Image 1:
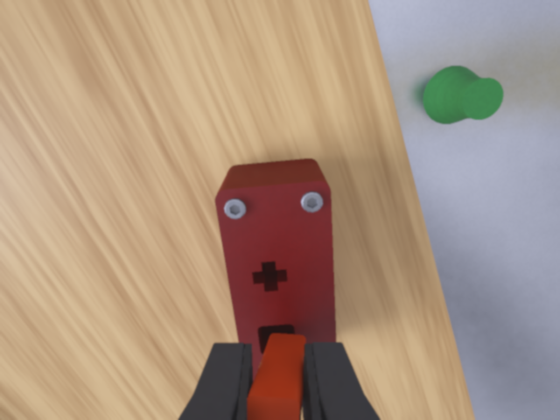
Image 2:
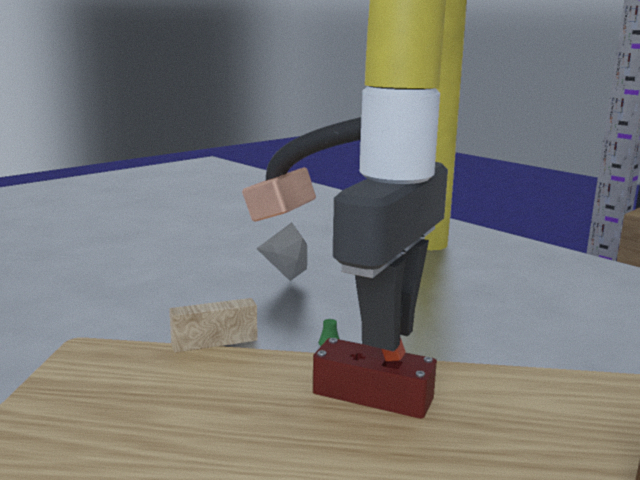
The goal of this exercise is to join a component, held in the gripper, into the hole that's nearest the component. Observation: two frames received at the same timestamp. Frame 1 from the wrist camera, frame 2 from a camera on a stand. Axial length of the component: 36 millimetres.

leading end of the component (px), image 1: [287, 351]
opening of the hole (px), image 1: [277, 339]
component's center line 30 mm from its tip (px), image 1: [275, 407]
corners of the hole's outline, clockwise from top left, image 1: [256, 326], [294, 323], [296, 352], [260, 355]
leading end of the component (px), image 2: [395, 356]
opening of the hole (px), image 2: [392, 363]
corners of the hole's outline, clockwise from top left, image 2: [386, 358], [403, 361], [398, 369], [380, 366]
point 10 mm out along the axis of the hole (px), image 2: [393, 350]
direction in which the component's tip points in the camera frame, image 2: [0.34, 0.91, 0.25]
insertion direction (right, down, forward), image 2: [-0.02, 0.95, 0.31]
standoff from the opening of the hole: 4.4 mm
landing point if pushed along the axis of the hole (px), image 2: [395, 362]
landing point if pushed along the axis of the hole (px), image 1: [287, 342]
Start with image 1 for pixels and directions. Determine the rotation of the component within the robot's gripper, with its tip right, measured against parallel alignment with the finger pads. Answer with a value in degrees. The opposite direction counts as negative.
7.3
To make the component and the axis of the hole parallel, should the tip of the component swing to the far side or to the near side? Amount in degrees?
near side, 19.6°
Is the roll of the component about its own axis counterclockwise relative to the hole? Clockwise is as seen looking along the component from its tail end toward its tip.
no
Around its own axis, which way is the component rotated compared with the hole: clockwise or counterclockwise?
clockwise
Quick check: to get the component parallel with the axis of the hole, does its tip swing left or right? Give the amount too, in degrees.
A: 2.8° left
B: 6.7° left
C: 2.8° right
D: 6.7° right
B
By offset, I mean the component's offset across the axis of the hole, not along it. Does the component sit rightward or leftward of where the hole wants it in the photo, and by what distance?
Rightward, 3.2 mm
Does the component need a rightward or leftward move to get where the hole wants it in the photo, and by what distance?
Leftward, 3.2 mm
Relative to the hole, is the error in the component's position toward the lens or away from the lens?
Away from the lens
